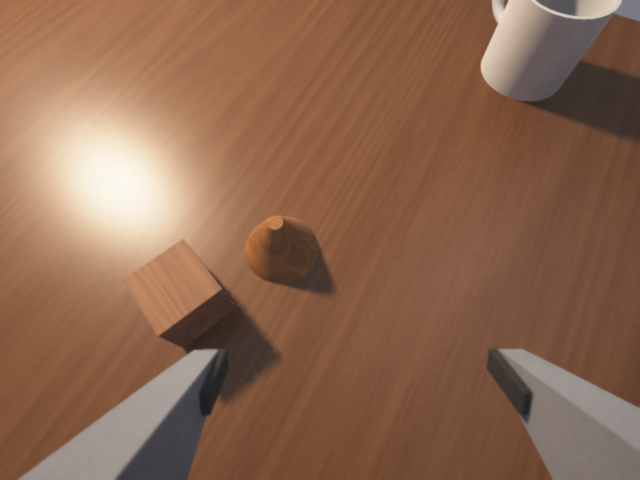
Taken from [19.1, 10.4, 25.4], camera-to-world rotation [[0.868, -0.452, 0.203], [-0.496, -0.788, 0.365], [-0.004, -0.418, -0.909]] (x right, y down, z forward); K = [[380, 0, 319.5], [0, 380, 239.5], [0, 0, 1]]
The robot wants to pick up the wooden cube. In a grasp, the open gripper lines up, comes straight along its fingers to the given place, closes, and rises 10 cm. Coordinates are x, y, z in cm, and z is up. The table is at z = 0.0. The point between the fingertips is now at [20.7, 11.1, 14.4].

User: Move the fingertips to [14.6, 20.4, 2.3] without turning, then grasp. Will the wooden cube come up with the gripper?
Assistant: Yes

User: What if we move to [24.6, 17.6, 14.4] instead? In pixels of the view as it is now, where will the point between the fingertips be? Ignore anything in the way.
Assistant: [355, 140]

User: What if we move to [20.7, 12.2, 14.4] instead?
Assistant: [337, 323]

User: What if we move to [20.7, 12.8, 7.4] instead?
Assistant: [325, 345]

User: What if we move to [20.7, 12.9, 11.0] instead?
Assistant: [324, 327]

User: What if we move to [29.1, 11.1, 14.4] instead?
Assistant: [577, 224]

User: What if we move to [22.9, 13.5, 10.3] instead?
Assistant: [364, 291]
